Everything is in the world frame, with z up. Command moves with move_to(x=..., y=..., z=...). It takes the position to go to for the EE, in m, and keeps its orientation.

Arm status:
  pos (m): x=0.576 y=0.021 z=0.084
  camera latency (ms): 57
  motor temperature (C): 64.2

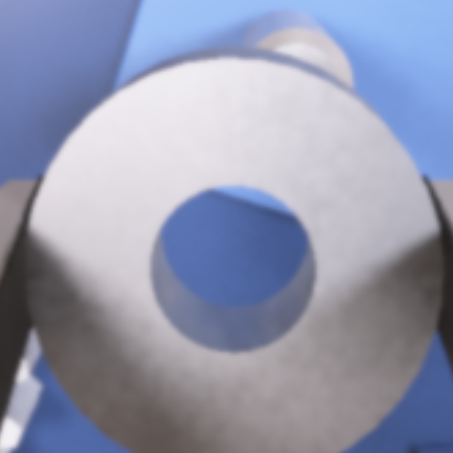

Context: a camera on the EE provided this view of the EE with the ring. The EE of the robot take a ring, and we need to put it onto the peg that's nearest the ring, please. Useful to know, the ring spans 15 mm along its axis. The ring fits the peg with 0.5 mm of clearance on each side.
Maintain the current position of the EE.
move_to(x=0.576, y=0.021, z=0.084)
